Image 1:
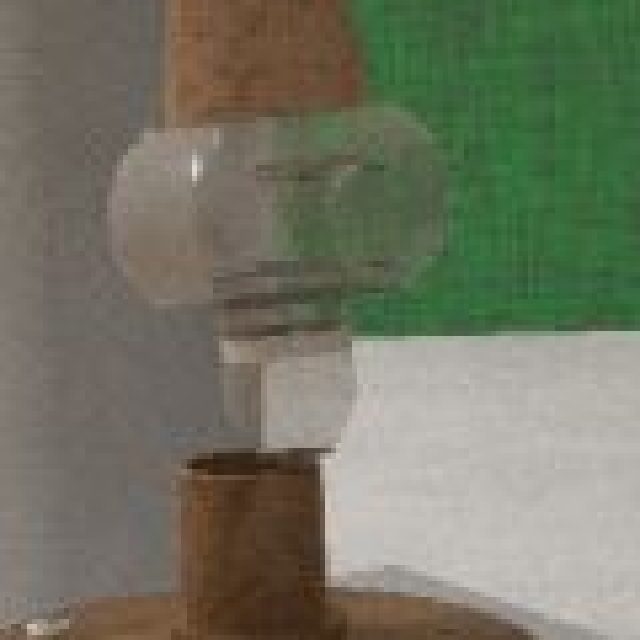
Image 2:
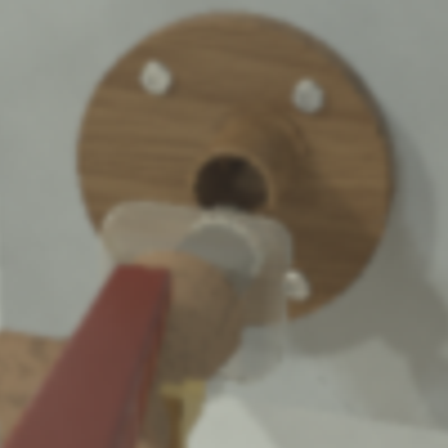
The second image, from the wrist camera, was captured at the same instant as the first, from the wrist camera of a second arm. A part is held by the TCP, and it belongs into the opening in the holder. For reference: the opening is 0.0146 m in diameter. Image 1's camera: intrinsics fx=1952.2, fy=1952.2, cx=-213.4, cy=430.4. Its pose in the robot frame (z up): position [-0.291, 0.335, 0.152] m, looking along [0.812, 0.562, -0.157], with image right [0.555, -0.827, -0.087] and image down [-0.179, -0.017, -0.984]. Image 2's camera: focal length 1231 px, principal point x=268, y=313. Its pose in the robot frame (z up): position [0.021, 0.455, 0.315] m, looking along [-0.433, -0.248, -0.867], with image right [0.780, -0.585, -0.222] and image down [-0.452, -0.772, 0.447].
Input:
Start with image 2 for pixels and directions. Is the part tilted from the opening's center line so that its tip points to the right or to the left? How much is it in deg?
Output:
1° right
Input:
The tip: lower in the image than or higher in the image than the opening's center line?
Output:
lower
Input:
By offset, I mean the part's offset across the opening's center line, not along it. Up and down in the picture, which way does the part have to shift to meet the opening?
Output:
Up
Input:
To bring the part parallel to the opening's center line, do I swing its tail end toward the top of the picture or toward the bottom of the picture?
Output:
down
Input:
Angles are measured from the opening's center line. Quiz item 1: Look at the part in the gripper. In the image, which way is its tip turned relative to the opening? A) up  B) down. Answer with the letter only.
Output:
B
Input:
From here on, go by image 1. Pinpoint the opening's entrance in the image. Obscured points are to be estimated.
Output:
x=248, y=462
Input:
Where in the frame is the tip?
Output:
x=296, y=454
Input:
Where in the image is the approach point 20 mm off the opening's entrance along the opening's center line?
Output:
x=239, y=294
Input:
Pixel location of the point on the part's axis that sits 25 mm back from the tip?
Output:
x=277, y=236
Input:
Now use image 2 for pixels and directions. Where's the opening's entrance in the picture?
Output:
x=230, y=191
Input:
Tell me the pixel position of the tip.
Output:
x=237, y=233
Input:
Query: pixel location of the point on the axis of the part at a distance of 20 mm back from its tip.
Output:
x=207, y=273
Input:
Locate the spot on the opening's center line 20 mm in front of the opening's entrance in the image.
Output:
x=202, y=233
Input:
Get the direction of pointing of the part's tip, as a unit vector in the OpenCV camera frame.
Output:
[0.23, -0.40, 0.89]
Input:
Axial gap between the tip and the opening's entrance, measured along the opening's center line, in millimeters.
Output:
1.8 mm
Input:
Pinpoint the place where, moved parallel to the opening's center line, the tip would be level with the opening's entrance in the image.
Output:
x=239, y=230
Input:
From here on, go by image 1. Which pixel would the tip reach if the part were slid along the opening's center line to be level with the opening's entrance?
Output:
x=297, y=469
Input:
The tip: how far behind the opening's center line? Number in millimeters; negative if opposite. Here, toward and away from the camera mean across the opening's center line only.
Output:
-5.6
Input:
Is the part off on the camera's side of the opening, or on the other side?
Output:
the camera's side
